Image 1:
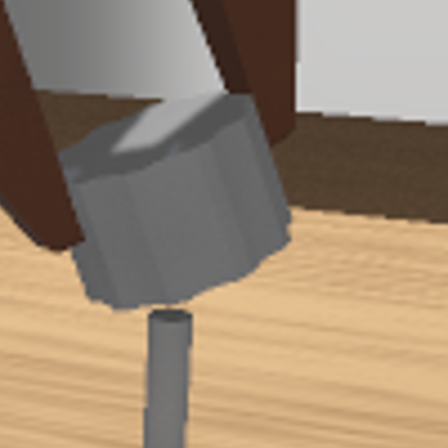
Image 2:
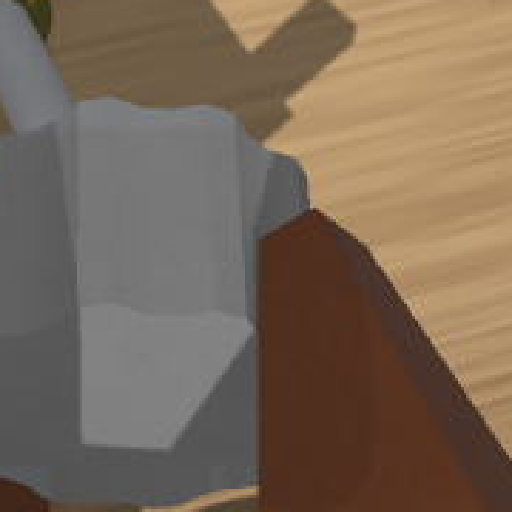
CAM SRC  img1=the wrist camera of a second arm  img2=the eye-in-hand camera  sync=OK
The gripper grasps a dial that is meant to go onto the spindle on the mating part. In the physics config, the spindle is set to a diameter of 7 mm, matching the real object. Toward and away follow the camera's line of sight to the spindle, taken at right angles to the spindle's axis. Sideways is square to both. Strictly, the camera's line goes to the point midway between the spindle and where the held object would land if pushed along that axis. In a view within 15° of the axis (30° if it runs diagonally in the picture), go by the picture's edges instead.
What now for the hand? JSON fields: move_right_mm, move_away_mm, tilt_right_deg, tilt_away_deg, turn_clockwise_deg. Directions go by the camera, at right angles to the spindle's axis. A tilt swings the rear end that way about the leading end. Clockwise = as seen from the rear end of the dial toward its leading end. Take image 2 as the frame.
{"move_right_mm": -2.7, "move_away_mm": 0.9, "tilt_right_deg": 21, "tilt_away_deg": -3, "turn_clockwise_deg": 0}
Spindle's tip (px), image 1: (170, 314)
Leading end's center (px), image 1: (190, 259)
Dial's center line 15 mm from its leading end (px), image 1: (159, 171)
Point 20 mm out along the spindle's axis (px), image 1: (175, 190)
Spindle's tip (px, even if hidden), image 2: (81, 192)
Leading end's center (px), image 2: (131, 229)
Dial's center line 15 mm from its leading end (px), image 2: (133, 362)
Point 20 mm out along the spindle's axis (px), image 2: (148, 328)
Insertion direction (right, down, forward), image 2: [-0.31, -0.76, 0.57]
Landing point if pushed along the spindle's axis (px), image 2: (102, 172)
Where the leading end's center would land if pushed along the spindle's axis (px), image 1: (187, 313)
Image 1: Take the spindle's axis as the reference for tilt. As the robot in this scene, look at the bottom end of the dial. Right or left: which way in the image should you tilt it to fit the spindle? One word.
left
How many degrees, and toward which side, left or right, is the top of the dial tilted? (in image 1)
20 degrees, left
